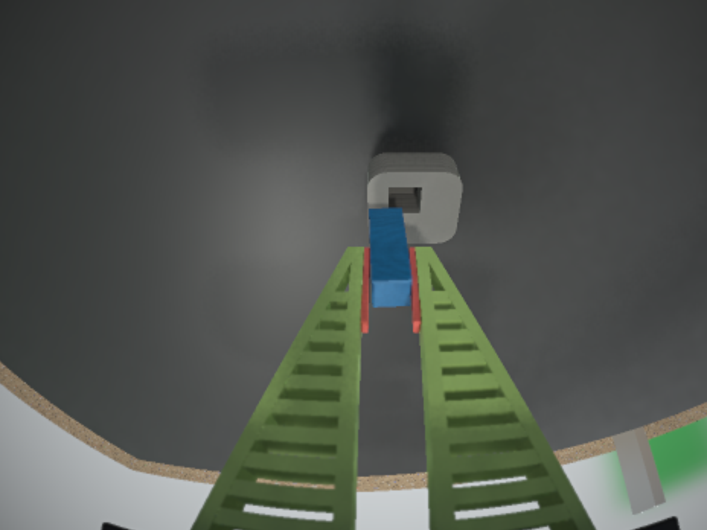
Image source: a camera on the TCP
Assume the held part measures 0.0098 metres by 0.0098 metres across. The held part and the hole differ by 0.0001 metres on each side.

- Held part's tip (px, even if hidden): (385, 220)
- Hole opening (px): (404, 200)
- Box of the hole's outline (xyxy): [388, 187, 421, 213]
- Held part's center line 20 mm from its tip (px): (389, 266)
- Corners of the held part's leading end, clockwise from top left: (370, 208), (400, 208), (399, 230), (371, 231)
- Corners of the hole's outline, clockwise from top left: (388, 187), (421, 187), (419, 213), (388, 213)
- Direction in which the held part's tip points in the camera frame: [-0.05, -0.65, 0.75]
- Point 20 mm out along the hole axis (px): (409, 243)
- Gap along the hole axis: 5.7 mm
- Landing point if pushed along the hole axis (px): (384, 208)
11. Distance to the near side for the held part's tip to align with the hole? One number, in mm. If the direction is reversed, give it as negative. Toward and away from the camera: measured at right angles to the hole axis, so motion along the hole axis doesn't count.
2.6
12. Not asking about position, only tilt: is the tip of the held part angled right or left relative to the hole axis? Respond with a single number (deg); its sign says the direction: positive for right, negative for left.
-2
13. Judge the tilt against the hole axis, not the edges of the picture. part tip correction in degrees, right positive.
2
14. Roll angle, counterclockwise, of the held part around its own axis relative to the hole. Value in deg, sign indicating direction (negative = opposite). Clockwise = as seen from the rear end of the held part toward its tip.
0
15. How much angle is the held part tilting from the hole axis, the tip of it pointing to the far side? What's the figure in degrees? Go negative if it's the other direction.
1
